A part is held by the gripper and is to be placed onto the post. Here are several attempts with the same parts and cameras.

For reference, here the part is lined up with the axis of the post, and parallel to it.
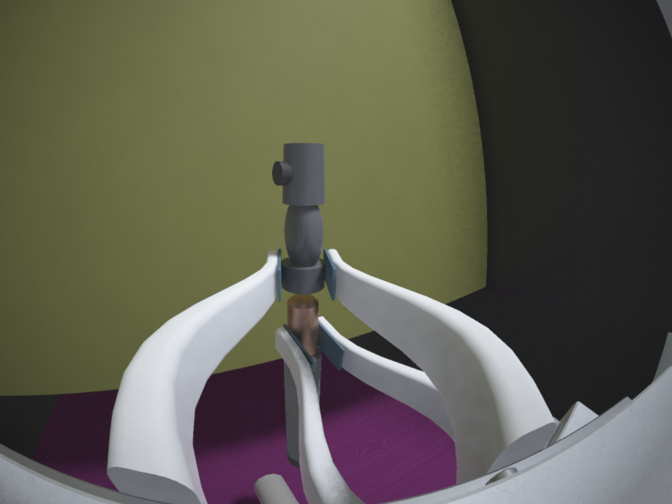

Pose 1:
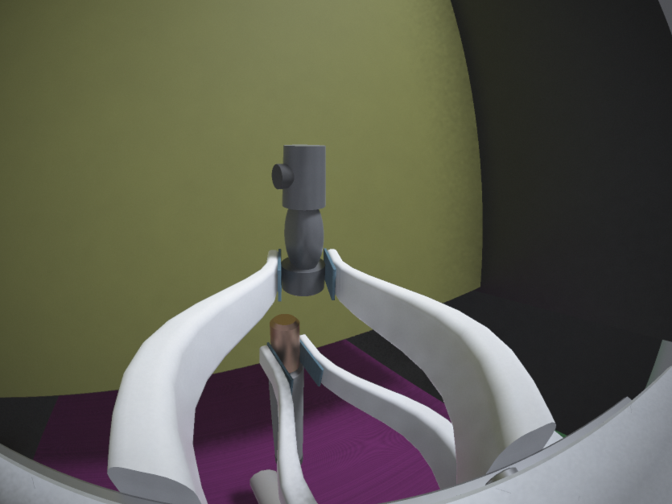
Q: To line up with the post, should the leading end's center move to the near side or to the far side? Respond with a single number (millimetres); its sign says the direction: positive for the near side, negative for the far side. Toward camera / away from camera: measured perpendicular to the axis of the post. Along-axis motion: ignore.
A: -1.6
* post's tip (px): (284, 319)
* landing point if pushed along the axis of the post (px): (302, 320)
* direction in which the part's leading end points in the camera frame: [-0.01, 0.94, 0.33]

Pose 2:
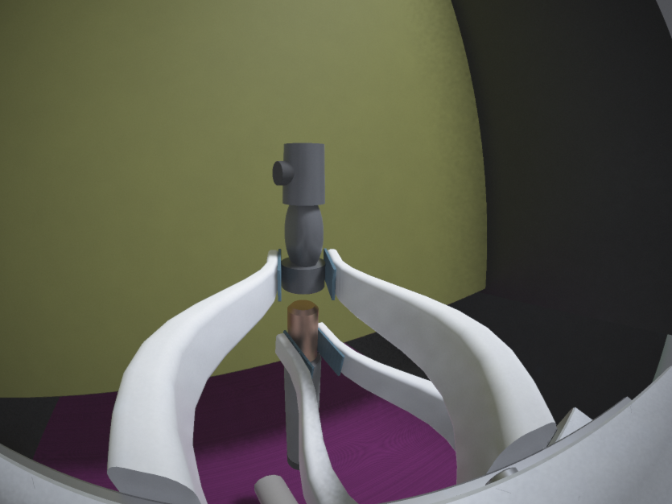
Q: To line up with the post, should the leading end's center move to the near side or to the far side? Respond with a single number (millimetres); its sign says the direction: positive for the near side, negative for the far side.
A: 0.0
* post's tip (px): (302, 304)
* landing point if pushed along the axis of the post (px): (302, 304)
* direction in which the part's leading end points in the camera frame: [-0.01, 0.97, 0.25]

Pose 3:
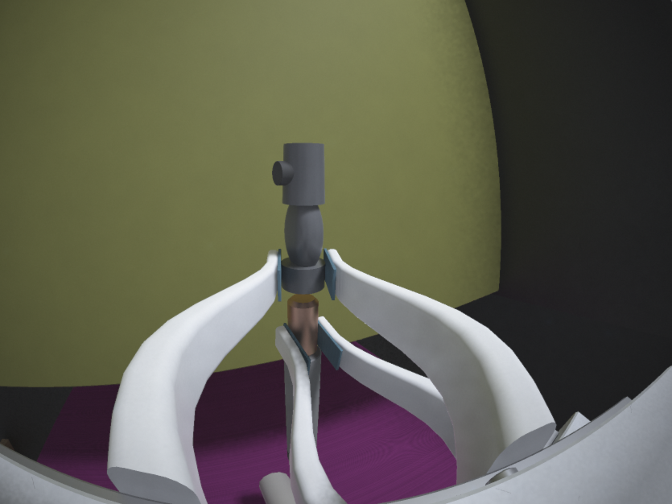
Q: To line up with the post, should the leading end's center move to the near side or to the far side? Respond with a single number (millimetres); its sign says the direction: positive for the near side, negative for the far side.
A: -2.1
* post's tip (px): (302, 297)
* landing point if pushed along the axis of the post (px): (302, 299)
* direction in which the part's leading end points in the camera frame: [0.00, 0.97, 0.25]
